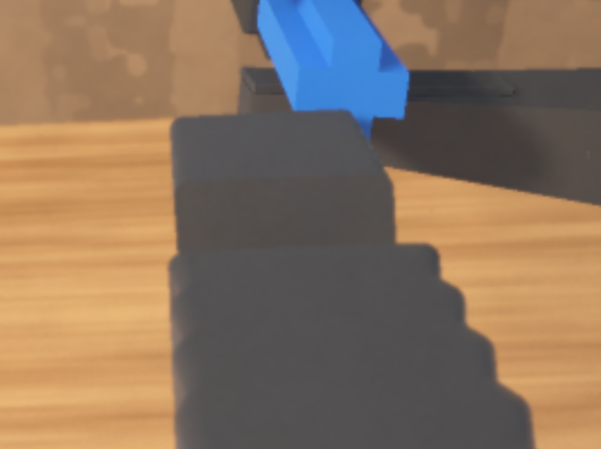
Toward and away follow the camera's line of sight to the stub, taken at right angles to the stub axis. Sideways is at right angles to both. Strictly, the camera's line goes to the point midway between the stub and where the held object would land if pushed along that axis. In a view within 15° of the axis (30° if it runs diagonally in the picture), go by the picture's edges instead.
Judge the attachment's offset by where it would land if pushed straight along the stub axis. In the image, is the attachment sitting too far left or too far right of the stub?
Left

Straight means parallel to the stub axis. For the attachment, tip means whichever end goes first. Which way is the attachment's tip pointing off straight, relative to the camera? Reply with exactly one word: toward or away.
away

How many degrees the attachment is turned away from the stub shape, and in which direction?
7.8° counterclockwise

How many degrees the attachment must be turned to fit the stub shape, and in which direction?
7.8° clockwise

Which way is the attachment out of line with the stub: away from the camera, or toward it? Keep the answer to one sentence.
It is out of line away from the camera.

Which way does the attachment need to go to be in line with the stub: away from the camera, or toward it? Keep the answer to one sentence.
It needs to go toward the camera.
